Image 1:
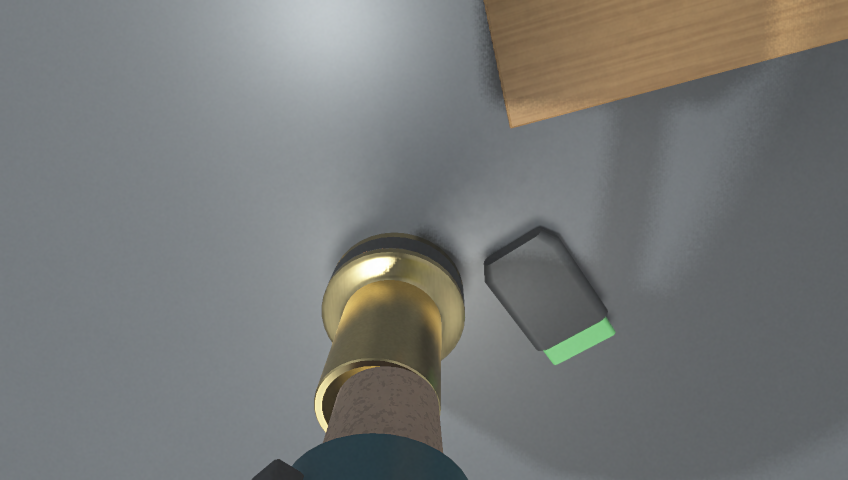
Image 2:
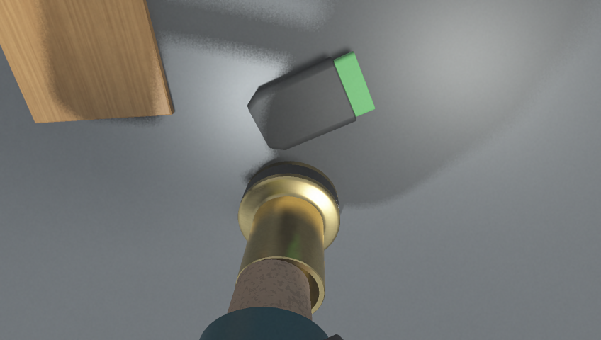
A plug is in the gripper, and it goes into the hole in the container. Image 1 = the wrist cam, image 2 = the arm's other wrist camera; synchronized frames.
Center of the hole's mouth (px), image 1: (376, 410)
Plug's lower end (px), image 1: (387, 406)
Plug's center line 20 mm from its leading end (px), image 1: (380, 474)
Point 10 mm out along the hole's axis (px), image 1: (371, 440)
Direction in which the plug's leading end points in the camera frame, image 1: [0.01, -0.44, 0.90]
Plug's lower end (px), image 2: (273, 288)
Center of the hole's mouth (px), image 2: (280, 292)
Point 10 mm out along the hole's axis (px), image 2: (277, 314)
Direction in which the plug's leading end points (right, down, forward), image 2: [0.01, -0.44, 0.90]
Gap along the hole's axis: 1.6 mm
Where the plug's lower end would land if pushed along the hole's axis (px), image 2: (273, 284)
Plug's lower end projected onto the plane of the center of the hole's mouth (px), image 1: (388, 402)
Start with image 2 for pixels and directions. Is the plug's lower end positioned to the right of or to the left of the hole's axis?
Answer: Left
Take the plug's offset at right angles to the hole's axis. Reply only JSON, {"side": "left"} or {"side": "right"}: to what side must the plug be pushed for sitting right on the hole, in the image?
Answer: {"side": "right"}
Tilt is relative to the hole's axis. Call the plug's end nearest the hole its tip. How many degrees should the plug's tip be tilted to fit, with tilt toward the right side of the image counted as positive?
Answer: 2°
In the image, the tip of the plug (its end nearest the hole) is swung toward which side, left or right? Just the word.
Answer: left
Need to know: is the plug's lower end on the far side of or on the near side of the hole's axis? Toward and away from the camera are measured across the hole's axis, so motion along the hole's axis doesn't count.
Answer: Near side
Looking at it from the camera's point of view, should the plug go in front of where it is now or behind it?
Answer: behind
